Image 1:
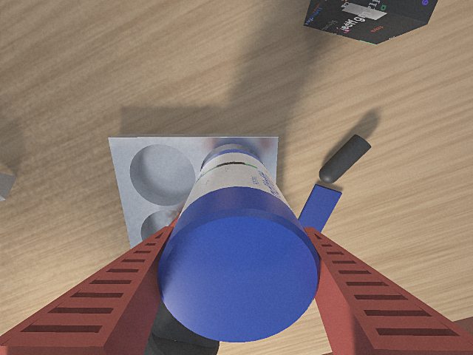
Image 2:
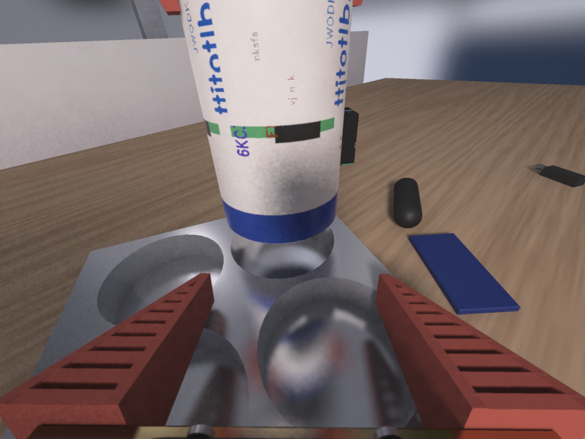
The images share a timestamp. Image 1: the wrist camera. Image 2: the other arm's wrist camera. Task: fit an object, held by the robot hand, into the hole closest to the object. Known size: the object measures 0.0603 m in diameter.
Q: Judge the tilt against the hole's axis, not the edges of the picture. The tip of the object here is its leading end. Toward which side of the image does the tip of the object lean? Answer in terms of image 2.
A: Left
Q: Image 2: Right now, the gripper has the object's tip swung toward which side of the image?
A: Left
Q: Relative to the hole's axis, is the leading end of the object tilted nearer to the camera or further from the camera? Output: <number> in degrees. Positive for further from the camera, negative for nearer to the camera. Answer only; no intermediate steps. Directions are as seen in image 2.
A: -3
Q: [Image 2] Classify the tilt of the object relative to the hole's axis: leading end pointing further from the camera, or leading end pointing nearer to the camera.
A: Nearer
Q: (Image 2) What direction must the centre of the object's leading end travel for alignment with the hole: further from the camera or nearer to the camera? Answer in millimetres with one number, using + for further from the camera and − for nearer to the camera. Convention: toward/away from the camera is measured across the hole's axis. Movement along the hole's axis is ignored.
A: -1
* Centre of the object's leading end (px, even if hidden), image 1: [233, 183]
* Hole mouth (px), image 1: [232, 176]
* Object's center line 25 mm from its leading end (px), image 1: [234, 194]
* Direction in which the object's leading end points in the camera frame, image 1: [-0.03, -0.30, 0.95]
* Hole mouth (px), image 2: [282, 238]
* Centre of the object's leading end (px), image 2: [281, 212]
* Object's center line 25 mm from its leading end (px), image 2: [278, 170]
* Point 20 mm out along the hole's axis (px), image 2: [279, 210]
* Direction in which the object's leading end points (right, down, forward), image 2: [0.03, 0.83, 0.55]
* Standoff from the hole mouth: 18 mm
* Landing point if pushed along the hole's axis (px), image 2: [284, 237]
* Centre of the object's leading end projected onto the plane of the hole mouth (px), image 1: [234, 176]
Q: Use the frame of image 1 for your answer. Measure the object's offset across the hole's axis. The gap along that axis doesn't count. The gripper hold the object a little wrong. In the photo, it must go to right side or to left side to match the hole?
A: Left side
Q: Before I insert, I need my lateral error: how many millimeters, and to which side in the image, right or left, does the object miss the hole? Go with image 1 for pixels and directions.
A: 1 mm, right
